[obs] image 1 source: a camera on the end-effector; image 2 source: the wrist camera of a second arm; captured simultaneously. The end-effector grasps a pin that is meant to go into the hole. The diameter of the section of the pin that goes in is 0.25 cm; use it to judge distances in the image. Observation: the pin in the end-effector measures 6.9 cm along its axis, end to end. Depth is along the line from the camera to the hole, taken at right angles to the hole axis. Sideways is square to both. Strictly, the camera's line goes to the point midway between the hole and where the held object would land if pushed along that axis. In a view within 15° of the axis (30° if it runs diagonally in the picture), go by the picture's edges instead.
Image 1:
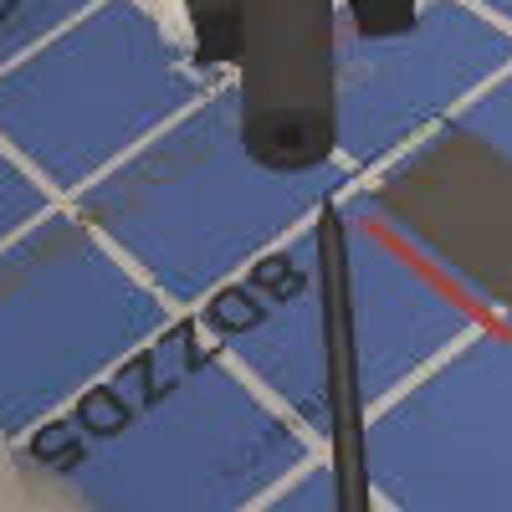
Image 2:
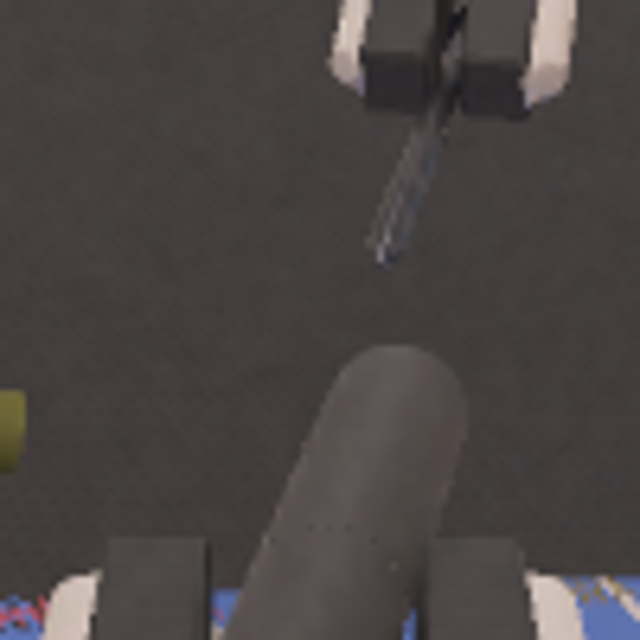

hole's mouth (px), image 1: (289, 140)
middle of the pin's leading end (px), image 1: (327, 195)
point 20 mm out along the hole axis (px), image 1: (291, 308)
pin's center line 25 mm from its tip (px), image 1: (348, 440)
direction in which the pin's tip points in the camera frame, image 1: [-0.06, -0.77, 0.63]
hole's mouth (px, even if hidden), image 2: (399, 407)
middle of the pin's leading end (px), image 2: (378, 263)
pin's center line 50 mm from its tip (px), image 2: (450, 81)
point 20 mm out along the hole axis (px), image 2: (443, 290)
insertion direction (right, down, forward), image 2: [-0.20, 0.30, -0.93]
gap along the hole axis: 12 mm
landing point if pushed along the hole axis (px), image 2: (347, 331)
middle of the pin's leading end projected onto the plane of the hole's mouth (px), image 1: (324, 99)

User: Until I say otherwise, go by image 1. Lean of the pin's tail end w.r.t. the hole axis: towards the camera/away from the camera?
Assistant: away

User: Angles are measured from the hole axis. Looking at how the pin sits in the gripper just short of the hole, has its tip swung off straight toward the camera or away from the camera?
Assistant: Its tip has swung 2° toward the camera.

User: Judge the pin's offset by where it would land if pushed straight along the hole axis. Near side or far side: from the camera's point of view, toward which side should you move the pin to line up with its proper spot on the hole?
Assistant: Far side

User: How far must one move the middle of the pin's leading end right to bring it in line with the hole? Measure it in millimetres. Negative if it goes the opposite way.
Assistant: -3

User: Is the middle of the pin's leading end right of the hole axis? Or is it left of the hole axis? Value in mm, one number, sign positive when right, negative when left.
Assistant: 3

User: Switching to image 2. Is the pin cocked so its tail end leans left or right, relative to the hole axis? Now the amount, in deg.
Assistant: left, 1°

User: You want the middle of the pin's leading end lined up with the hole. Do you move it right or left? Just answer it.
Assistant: right

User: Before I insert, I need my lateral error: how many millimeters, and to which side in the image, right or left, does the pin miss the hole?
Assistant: 5 mm, left
